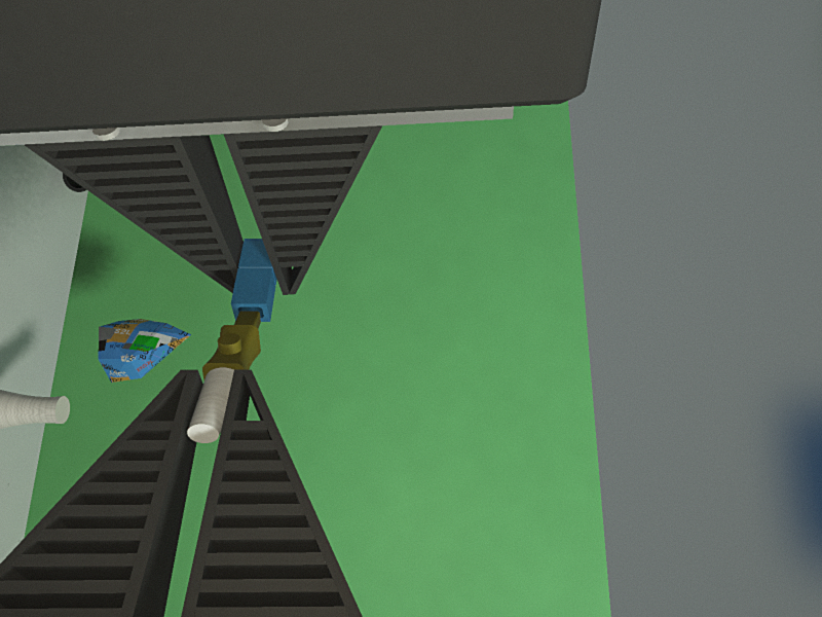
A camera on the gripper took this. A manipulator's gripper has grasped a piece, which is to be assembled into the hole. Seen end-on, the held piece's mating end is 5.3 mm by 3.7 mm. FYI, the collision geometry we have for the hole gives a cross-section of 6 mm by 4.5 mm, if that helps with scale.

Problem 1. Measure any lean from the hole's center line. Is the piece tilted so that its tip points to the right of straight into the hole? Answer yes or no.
yes
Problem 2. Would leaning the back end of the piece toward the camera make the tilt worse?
Yes
